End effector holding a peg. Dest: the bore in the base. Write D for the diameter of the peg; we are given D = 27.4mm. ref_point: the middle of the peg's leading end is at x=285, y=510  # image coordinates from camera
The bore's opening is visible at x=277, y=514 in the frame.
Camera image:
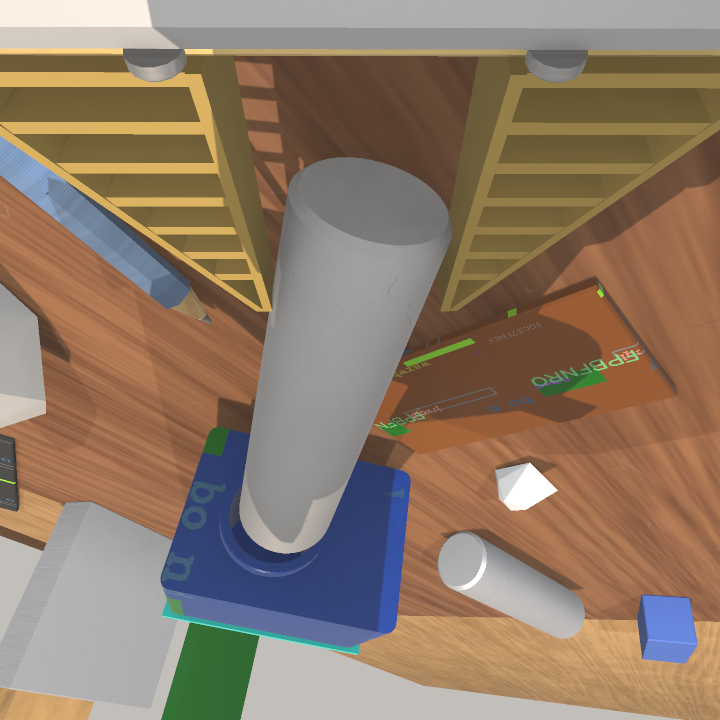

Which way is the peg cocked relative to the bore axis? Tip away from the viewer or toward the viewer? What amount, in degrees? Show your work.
If it were straight, the peg would be seen about 18° from end-on
It's seen about 28° from end-on
Its tail end leans 28 - 18 = 10° away from the viewer, so its tip points toward the viewer
=> 10 degrees toward
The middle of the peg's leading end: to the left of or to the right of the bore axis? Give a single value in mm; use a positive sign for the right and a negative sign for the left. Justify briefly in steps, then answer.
Tip at x=285, y=510, bore at x=277, y=514
Gap along the axis ≈ 4.1 mm
Pushed straight in, it lands at x=284, y=514
Its miss has a component of 6.2 px to the right
Scale that way ≈ 3.29 px/mm
Offset = 6.2 / 3.29 = 1.9 mm
=> 1.9
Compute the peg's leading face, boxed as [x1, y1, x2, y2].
[244, 474, 325, 550]
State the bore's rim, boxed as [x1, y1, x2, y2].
[229, 470, 323, 562]
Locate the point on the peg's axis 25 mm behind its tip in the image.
x=298, y=466
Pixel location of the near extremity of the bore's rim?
x=258, y=559
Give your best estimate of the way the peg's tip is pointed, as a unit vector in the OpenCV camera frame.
[-0.23, 0.66, 0.71]
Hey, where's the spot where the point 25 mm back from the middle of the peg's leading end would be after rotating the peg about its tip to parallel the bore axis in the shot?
x=297, y=482
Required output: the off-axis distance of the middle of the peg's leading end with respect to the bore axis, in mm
2.0
